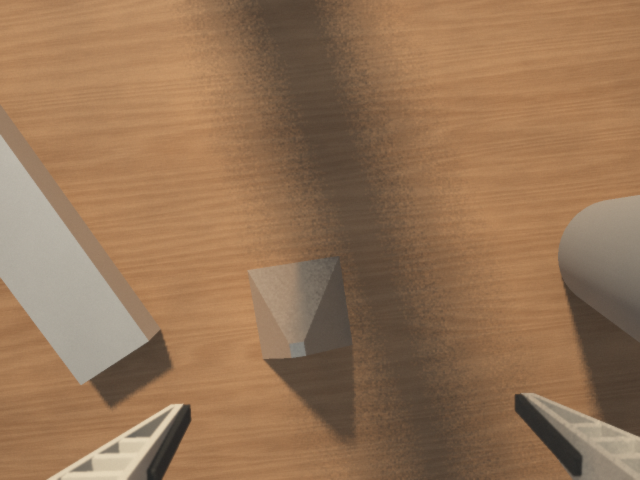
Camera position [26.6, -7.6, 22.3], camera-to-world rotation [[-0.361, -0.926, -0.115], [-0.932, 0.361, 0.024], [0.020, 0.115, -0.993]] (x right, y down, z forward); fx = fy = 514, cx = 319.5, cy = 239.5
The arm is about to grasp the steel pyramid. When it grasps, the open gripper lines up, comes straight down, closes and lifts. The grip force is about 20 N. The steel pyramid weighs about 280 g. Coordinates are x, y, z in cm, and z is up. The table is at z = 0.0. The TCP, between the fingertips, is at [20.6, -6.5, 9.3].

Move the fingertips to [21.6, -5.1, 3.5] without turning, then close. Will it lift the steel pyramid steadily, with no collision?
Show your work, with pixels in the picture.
Open fingertips: [182, 331] and [410, 324]
Their height above the table: 3.5 cm
Way in: clear.
The fingers overlap it by 2.2 cm from their tips.
Width at the pads: 1.8 cm
Once gripped, the pads press on it about 20° from head-on.
Weight: about 280 g
Center of mass: [299, 317], 0.1 cm horizontally from the middle of where it's gripped
The pads can hold that.
Answer: Yes

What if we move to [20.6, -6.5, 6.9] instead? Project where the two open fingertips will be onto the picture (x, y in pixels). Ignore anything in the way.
[208, 377] and [483, 369]

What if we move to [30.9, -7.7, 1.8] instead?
[161, 76] and [384, 71]
